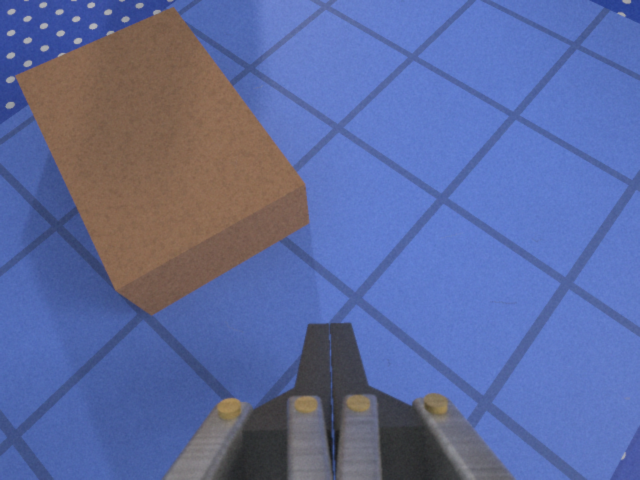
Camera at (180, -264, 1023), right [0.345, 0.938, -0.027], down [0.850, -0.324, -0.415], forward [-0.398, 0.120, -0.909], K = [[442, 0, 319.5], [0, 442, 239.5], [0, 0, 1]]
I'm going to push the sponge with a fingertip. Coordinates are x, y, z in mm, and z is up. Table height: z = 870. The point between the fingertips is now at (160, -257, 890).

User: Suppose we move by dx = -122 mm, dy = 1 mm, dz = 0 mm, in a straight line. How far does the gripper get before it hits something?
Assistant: About 42 mm

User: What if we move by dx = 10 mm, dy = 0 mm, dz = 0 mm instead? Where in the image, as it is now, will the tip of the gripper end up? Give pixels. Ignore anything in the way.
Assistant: (343, 394)

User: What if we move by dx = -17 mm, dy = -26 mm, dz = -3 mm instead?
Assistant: (231, 339)
